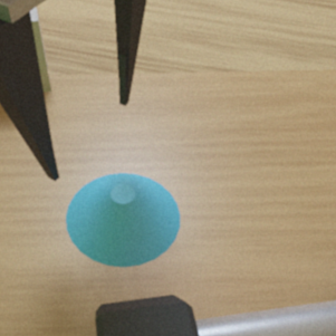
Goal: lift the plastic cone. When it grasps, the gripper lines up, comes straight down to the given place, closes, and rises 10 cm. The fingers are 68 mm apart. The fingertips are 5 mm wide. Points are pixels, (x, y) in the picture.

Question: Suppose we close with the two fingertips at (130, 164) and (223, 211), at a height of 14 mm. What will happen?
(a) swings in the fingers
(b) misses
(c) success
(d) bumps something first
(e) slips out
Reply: b
